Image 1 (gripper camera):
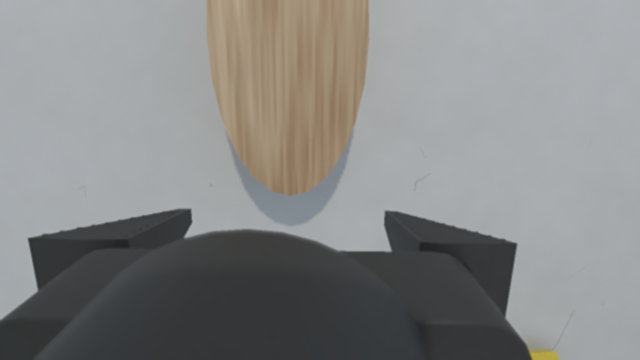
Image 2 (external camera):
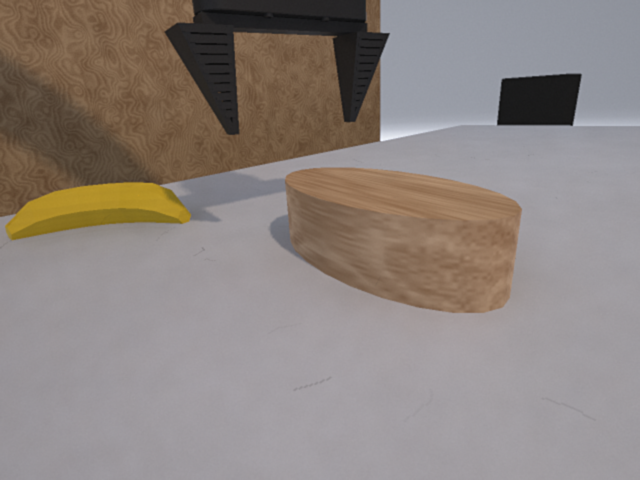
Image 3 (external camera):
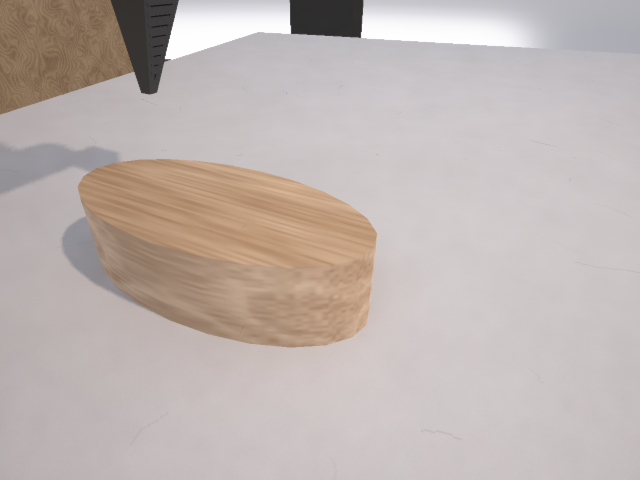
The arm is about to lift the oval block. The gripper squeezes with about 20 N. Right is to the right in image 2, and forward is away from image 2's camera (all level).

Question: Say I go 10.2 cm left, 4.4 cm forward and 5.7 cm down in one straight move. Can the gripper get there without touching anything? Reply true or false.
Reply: false
